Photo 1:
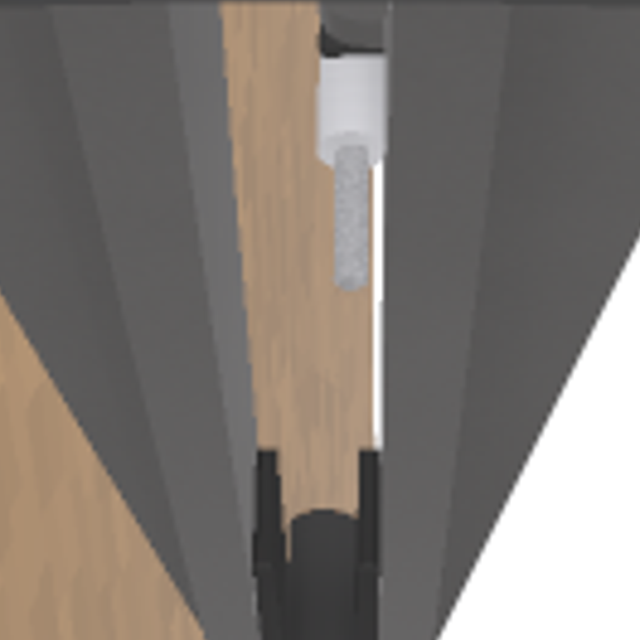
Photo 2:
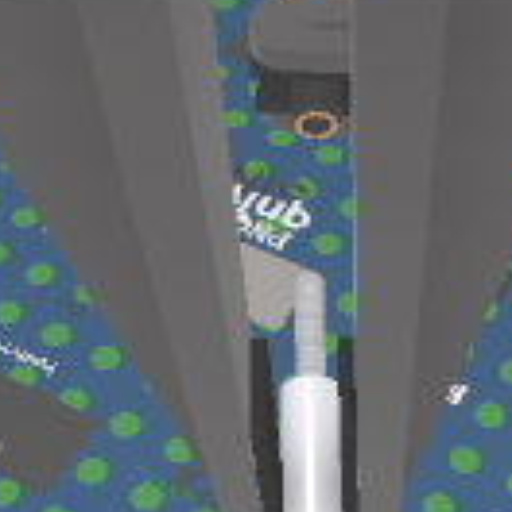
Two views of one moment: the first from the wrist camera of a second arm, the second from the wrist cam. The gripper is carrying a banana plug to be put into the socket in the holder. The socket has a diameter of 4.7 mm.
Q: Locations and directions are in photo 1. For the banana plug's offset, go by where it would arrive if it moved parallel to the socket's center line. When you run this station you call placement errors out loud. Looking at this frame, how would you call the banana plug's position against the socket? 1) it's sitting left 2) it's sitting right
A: 2

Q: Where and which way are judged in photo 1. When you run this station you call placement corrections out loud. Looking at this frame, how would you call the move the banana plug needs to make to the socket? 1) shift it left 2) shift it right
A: 1

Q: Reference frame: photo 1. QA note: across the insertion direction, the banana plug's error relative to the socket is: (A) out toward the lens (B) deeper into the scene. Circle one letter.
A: B

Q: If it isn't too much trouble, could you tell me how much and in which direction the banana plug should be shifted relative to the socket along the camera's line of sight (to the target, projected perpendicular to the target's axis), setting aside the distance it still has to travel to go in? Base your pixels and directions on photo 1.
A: 1.1 mm toward the camera
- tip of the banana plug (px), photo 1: x=351, y=284
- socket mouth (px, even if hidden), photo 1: x=324, y=522
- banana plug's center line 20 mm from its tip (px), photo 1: x=352, y=137
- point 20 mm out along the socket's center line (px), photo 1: x=327, y=352
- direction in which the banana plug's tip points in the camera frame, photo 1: [0.01, 0.95, -0.33]
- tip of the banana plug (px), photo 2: x=309, y=277
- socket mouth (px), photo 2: x=316, y=125
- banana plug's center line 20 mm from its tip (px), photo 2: x=311, y=402
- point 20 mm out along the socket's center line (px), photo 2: x=317, y=232
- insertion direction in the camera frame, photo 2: [-0.03, -0.91, 0.41]
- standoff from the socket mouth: 0.0293 m
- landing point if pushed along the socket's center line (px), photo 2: x=308, y=116
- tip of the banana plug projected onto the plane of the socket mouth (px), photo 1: x=348, y=526

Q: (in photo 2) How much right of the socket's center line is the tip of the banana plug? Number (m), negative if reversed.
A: -0.0013
